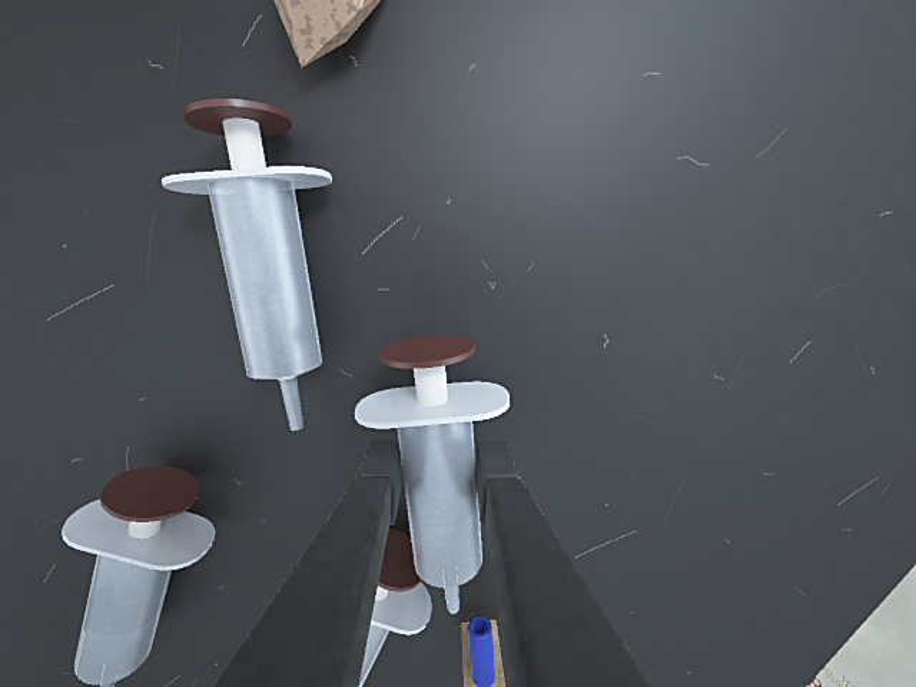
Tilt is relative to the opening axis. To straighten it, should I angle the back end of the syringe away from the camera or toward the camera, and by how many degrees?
Away from the camera, 2 degrees

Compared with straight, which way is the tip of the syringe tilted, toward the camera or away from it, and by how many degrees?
Away from the camera, 2°

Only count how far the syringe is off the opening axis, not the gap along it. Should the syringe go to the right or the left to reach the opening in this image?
The right

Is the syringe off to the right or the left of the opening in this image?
The left

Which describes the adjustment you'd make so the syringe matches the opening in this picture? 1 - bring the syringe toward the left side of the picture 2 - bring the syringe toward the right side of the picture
2

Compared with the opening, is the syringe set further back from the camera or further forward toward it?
Further forward

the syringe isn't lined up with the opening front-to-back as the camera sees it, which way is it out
forward, toward the camera

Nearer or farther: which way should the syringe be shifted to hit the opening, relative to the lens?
Farther
